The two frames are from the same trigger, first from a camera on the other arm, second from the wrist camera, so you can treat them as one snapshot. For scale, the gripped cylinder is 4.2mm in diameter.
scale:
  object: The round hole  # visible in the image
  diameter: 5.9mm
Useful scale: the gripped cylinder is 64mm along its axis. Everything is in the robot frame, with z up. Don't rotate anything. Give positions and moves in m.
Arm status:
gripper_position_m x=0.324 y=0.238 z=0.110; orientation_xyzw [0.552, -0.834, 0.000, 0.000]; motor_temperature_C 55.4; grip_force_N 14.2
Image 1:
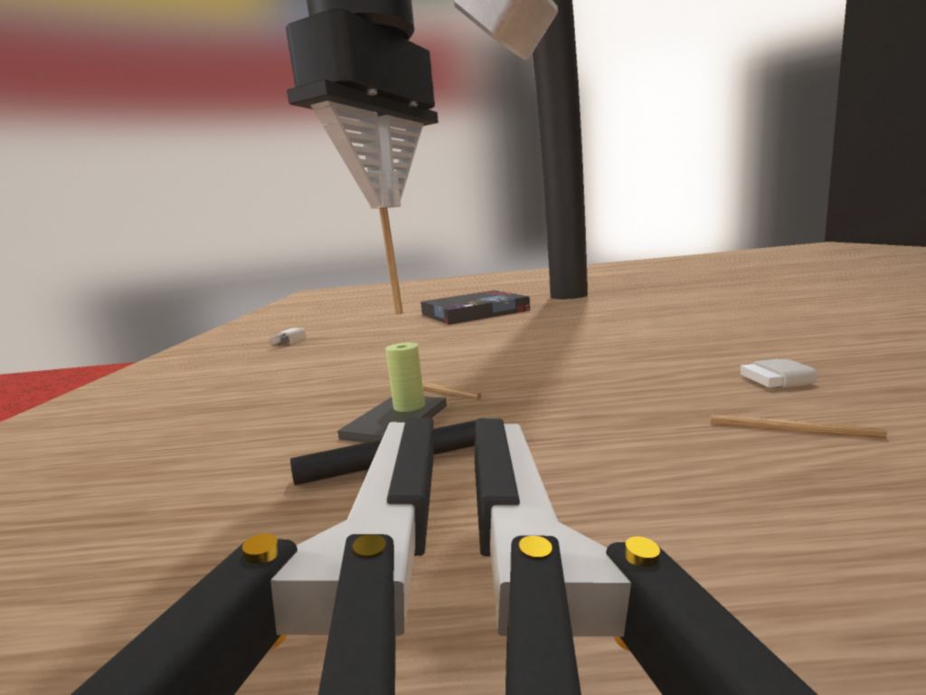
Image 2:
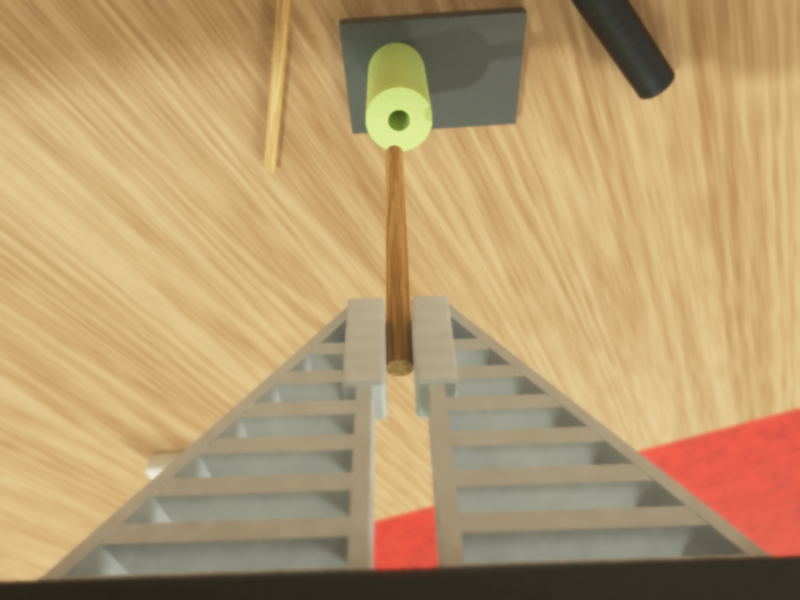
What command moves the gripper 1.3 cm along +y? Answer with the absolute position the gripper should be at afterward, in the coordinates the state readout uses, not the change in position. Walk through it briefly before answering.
Now at x=0.324 y=0.238 z=0.110
Move by x=0.000 y=0.013 z=0.000
x: 0.324 + 0.000 = 0.324
y: 0.238 + 0.013 = 0.251
z: 0.110 + 0.000 = 0.110
Answer: x=0.324 y=0.251 z=0.110
